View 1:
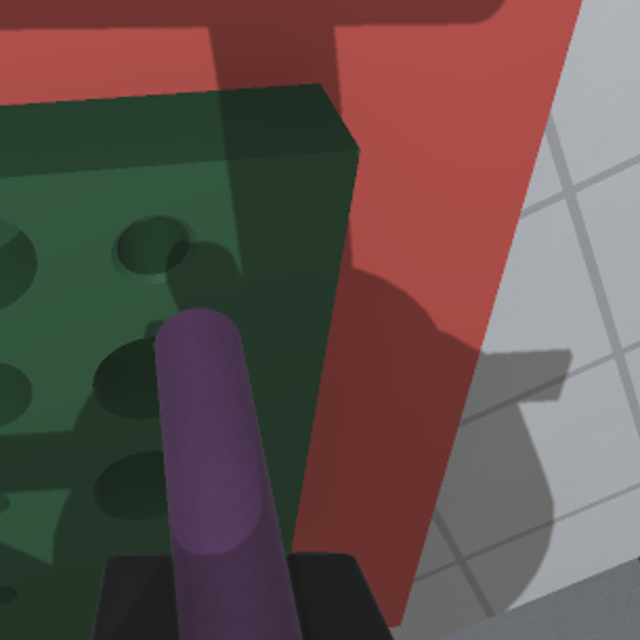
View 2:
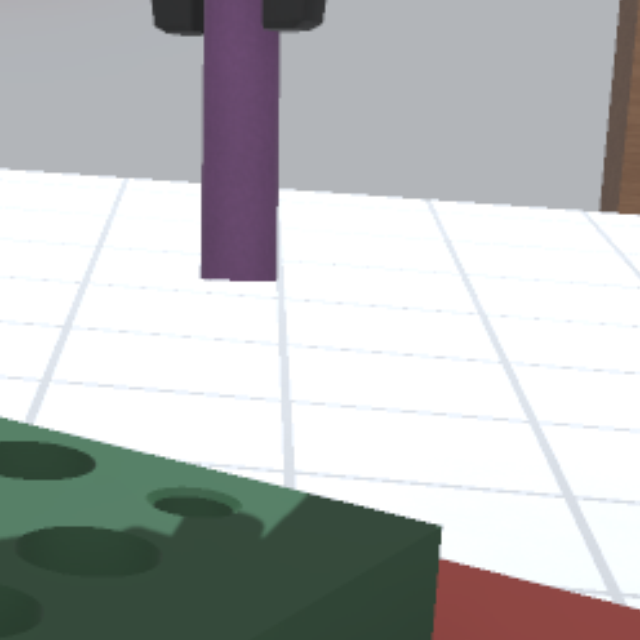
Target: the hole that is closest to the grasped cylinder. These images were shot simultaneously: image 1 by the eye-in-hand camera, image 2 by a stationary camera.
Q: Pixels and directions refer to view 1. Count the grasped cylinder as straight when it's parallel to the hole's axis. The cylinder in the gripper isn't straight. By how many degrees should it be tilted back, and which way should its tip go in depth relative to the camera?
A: 9°, tip toward the camera

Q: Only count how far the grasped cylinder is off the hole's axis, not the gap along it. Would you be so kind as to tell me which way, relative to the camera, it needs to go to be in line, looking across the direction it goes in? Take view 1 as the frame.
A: Away from the camera

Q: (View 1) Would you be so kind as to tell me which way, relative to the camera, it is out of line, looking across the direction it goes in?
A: Toward the camera

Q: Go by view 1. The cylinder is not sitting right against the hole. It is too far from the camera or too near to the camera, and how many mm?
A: Too near to the camera, by 8.4 mm.

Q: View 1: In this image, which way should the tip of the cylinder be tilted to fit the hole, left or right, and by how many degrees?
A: Left, 5 degrees
